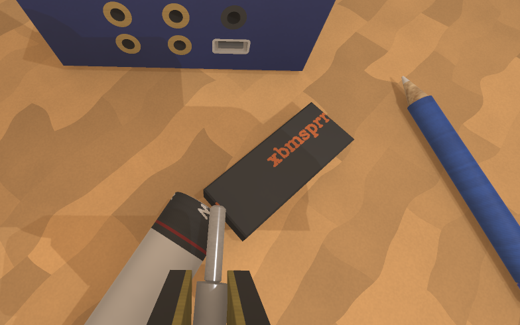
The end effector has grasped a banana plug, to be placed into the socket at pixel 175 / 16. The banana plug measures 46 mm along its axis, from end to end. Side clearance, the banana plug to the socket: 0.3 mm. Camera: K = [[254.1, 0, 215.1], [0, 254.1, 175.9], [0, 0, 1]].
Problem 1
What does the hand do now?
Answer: Tilt the banana plug's tail end 4 deg right, pivoting on its tip. Move the banana plug 15 mm left. Then slide it straight in.
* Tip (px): (218, 206)
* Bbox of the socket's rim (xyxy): [168, 9, 182, 22]
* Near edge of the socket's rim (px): (175, 9)
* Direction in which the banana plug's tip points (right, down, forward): [0.07, -0.94, 0.32]
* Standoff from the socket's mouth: 64 mm
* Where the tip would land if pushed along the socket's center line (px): (219, 22)
